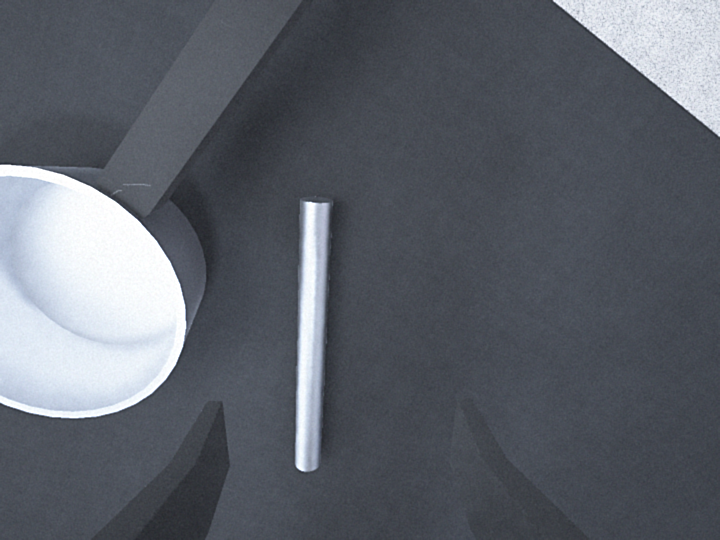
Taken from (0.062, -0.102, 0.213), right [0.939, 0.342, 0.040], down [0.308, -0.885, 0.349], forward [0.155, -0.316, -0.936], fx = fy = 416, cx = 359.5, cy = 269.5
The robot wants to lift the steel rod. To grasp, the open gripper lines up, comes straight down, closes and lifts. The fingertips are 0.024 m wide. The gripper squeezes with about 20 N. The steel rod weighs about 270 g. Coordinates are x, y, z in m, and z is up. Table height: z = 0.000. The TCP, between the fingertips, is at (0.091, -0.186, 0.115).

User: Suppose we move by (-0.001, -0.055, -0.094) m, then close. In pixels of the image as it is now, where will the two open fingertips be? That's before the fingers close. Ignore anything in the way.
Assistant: (245, 387) and (368, 386)

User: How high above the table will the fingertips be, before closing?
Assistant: 0.021 m

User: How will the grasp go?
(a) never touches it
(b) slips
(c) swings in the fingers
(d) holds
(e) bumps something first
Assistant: a

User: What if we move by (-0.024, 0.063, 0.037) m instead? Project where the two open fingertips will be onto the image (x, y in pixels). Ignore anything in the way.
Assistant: (108, 257) and (537, 259)
